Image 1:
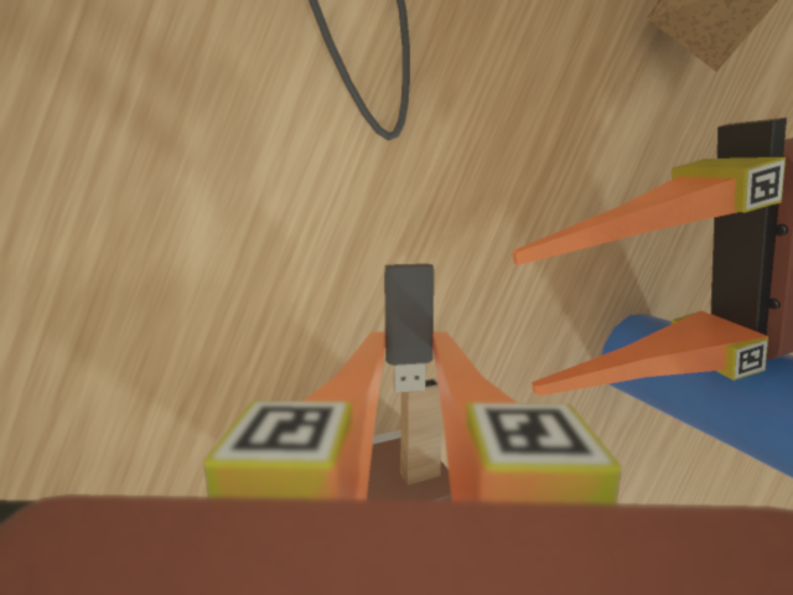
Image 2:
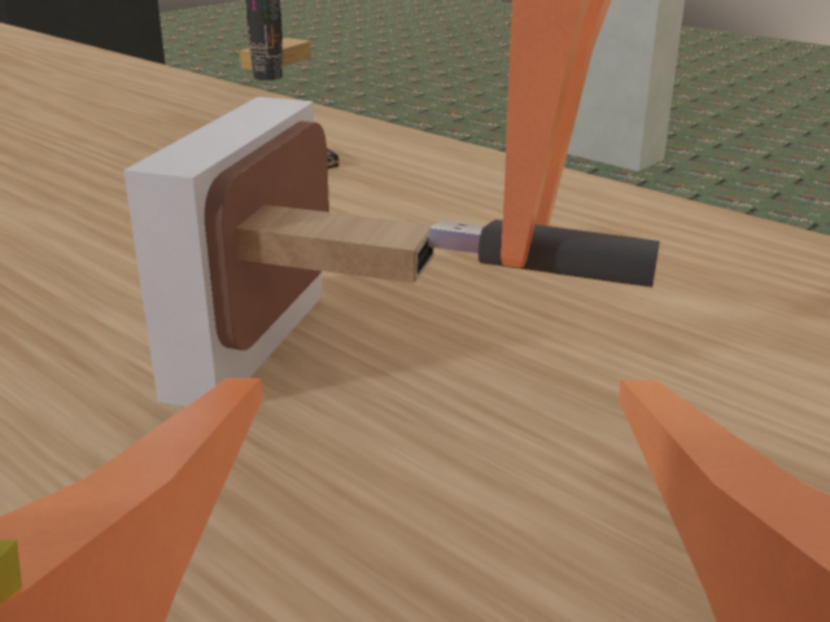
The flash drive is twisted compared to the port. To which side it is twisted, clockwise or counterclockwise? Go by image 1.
Clockwise
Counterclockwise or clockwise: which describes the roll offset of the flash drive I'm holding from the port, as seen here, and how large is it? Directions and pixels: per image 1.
Clockwise, 13°.
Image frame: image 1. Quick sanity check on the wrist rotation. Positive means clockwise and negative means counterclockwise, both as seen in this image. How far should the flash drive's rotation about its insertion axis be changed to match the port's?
-13°
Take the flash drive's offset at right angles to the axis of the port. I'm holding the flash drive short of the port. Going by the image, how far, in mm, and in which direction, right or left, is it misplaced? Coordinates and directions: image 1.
5.1 mm, left
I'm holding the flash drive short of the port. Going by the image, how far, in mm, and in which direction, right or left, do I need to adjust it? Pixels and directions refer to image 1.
5.1 mm, right
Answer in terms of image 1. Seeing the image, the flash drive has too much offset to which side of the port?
The left
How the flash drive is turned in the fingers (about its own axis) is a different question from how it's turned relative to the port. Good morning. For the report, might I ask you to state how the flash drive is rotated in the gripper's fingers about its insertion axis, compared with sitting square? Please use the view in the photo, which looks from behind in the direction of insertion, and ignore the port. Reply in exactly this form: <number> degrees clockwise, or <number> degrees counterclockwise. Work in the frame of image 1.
11 degrees counterclockwise
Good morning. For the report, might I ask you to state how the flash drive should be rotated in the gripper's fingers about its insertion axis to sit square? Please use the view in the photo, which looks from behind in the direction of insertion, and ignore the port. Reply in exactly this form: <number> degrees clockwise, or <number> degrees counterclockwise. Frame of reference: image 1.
11 degrees clockwise
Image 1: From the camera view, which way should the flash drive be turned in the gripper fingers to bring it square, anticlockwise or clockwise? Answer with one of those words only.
clockwise
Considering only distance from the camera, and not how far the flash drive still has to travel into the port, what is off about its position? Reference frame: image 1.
It is too close to the camera
